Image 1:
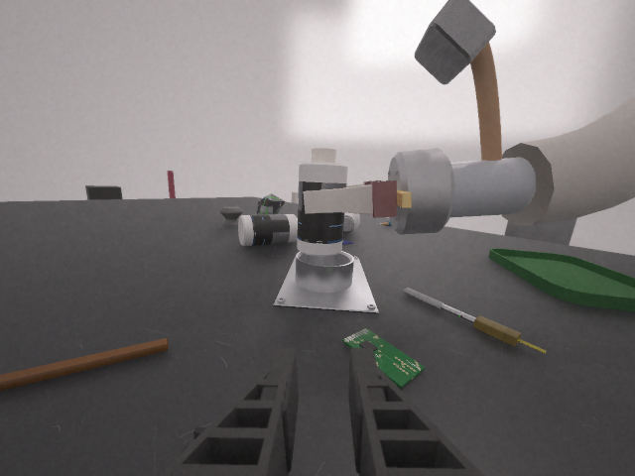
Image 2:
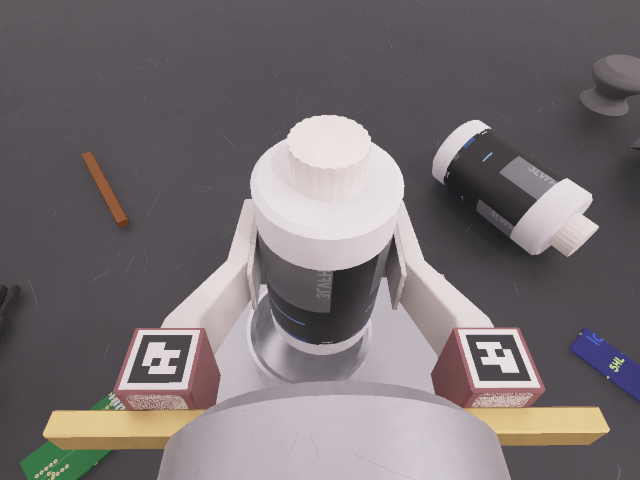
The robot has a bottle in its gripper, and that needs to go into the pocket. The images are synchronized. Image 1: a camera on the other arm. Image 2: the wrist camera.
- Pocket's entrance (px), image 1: (325, 256)
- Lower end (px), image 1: (319, 249)
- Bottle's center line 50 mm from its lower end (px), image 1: (321, 198)
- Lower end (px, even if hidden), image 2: (321, 308)
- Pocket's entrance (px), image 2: (309, 326)
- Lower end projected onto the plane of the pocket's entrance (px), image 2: (321, 313)
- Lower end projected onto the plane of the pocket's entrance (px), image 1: (319, 254)
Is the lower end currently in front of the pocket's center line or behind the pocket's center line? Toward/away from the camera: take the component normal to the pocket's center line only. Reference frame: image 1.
Behind
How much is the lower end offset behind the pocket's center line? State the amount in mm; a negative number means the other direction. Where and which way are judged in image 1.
5.7
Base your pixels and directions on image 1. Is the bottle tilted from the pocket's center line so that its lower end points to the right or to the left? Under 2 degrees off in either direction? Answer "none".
none
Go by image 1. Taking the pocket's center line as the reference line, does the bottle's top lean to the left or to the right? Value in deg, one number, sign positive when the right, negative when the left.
-1
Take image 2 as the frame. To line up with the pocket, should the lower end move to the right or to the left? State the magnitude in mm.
Left, 5.0 mm
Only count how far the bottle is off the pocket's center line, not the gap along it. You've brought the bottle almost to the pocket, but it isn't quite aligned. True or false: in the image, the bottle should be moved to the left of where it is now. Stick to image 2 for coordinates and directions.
True
